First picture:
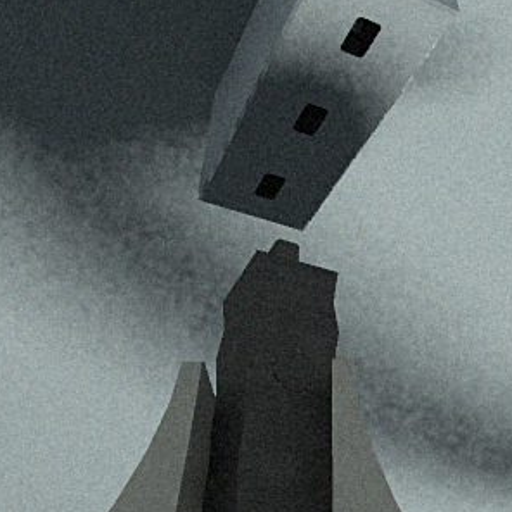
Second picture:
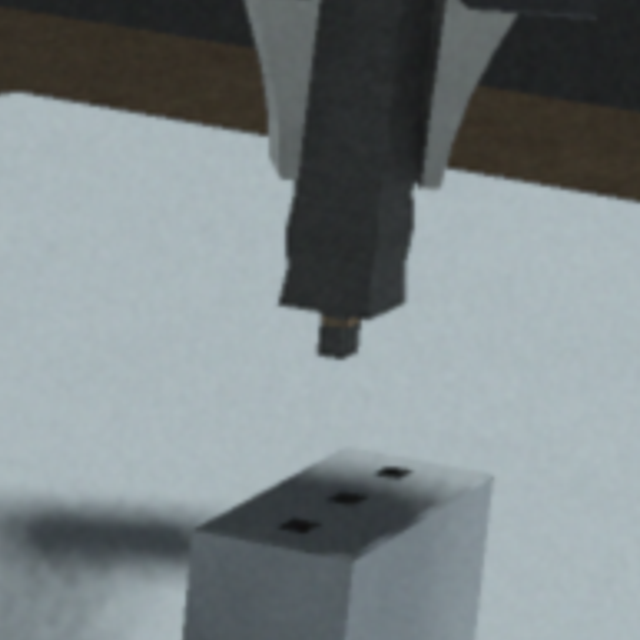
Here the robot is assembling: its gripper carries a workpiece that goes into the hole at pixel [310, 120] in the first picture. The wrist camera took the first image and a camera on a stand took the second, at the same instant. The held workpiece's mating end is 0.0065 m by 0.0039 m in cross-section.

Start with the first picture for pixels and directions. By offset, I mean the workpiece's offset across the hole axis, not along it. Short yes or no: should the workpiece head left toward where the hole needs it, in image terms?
No

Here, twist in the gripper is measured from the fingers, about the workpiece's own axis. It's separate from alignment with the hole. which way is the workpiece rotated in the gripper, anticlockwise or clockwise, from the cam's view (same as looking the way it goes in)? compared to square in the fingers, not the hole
clockwise

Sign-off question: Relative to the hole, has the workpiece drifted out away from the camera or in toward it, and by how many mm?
Out away from the camera, 8.9 mm
